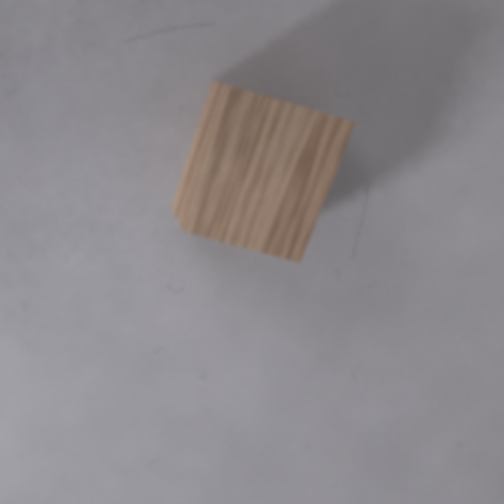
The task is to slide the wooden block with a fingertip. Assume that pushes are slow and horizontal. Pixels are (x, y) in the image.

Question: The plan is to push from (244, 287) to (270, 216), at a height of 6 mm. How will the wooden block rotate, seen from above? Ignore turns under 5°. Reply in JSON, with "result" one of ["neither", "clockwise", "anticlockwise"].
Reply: {"result": "anticlockwise"}
